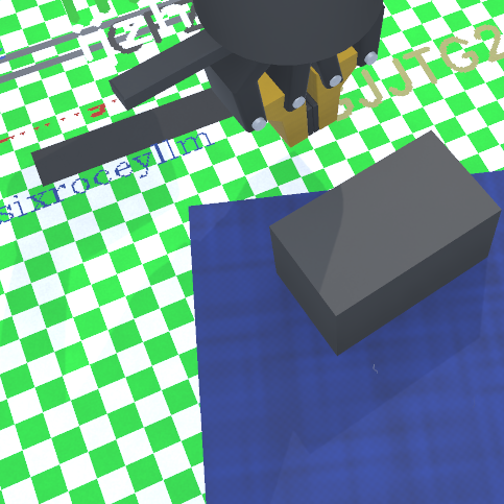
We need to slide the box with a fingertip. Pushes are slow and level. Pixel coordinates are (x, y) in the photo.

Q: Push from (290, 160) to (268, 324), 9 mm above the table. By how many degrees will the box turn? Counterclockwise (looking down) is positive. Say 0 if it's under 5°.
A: 37
